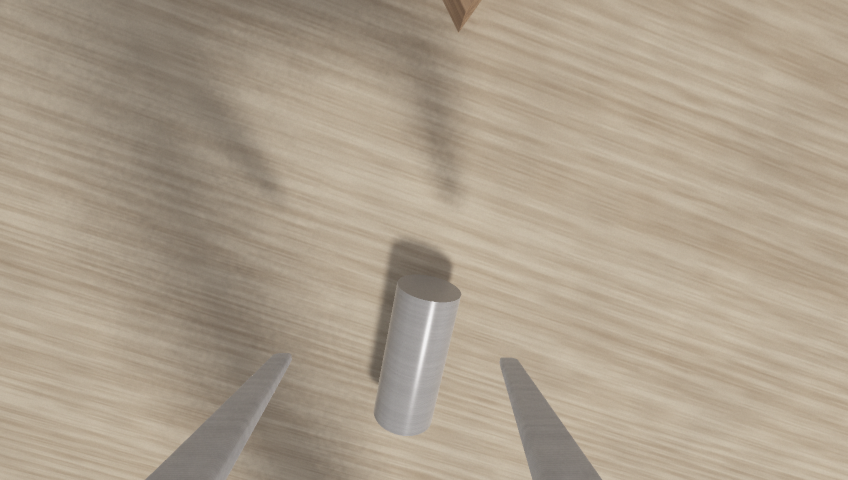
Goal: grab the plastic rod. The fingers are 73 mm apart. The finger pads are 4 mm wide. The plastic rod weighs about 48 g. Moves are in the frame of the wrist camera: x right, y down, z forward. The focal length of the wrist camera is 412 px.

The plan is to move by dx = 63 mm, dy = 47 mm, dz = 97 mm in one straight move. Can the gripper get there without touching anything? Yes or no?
No
